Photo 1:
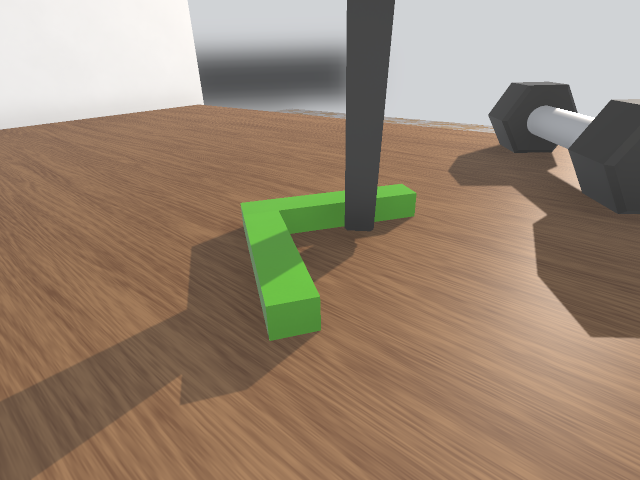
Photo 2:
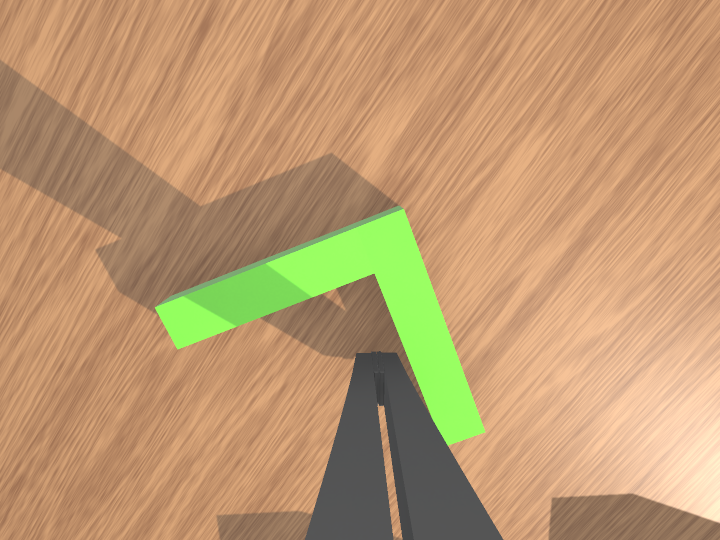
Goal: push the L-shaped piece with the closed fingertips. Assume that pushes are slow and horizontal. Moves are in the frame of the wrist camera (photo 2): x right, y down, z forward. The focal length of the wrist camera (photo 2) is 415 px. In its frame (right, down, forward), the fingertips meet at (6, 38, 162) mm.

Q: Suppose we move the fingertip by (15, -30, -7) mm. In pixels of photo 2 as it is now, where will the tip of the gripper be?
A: (415, 292)

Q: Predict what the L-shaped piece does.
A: It slides, and turns counterclockwise by about 25° (seen from above).
